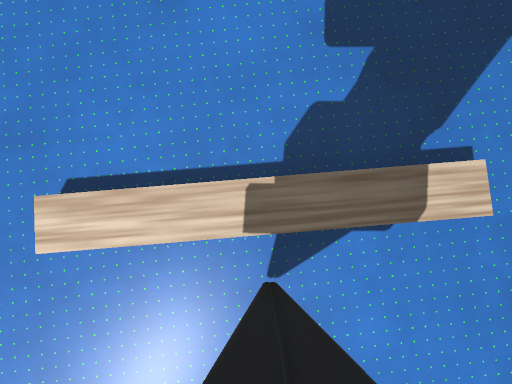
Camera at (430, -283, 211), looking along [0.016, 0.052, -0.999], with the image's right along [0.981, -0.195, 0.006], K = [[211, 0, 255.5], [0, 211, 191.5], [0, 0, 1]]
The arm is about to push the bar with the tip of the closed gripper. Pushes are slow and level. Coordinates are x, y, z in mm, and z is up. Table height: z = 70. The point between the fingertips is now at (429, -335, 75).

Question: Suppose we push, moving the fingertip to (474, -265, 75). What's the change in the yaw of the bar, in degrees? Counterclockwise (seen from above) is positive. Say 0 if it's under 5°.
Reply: 17
